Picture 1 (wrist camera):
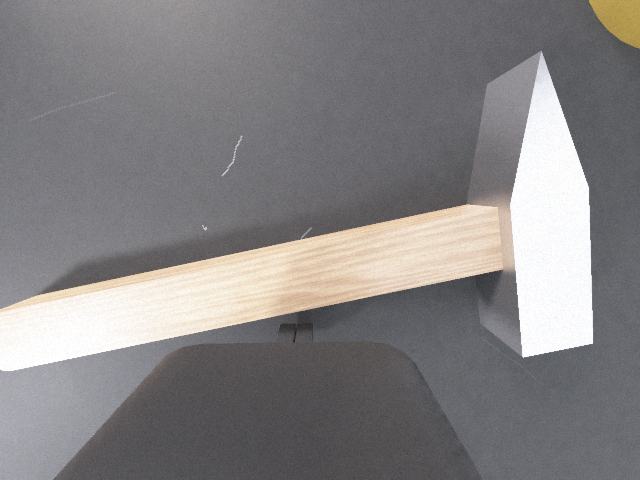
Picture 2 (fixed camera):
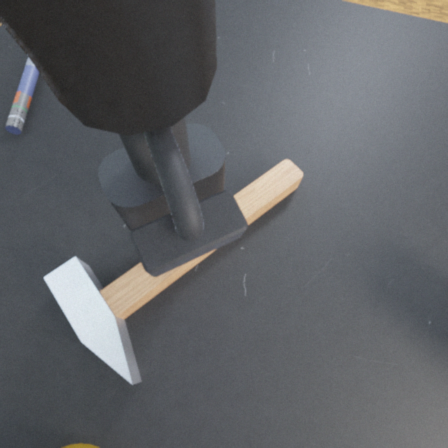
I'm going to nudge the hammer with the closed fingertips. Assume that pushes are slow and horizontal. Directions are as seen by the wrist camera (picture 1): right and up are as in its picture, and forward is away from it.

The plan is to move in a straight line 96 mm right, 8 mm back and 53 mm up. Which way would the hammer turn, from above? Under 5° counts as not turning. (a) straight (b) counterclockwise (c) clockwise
c

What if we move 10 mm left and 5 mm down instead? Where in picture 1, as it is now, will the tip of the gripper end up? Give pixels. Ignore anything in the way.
[278, 344]

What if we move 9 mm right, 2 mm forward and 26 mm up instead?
[313, 284]
